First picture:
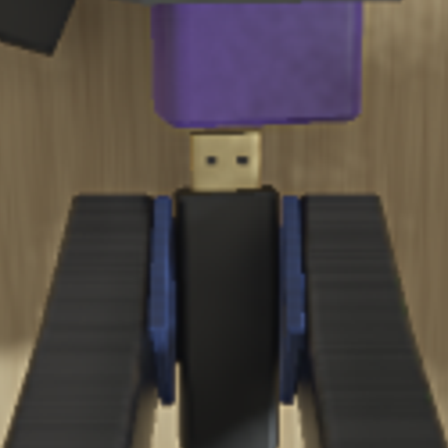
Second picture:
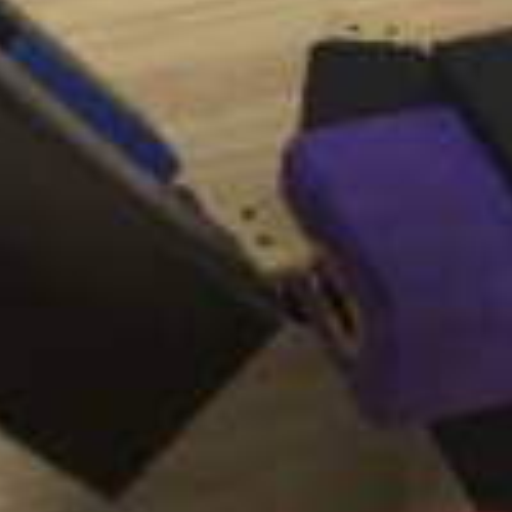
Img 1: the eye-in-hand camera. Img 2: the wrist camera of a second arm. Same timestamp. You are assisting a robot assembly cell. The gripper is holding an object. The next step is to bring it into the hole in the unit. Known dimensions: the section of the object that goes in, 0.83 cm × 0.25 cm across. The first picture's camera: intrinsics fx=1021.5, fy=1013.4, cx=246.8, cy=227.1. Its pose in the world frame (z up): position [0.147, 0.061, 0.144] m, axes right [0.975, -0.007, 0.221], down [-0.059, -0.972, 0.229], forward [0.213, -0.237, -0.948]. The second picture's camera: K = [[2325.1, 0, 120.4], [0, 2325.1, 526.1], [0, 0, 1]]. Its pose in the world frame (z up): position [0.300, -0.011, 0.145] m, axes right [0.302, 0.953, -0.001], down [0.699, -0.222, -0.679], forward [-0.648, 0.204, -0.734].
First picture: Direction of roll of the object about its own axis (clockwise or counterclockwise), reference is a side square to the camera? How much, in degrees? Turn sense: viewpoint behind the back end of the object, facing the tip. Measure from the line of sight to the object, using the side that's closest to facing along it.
Clockwise, 9 degrees
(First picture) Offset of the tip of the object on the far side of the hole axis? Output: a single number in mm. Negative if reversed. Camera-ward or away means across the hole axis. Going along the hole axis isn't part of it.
-3.4
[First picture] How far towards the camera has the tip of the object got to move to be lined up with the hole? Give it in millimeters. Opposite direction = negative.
-3.4
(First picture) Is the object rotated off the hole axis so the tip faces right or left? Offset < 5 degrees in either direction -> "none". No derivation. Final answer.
none
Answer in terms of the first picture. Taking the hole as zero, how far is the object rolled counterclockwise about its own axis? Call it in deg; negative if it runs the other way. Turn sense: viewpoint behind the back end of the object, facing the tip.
3
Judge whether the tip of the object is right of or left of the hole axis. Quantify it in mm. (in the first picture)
Left, 5.2 mm
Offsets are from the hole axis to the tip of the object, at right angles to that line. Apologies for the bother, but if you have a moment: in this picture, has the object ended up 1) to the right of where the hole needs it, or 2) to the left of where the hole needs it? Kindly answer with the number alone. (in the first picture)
2
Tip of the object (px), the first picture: (225, 131)
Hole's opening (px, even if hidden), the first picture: (270, 117)
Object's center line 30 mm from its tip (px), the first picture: (228, 371)
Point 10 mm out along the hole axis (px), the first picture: (270, 199)
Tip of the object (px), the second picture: (296, 232)
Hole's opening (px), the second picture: (334, 298)
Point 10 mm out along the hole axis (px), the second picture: (211, 324)
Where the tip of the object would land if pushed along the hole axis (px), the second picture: (309, 229)
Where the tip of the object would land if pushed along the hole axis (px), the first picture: (225, 121)
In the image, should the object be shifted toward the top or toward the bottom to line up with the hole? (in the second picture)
Toward the bottom
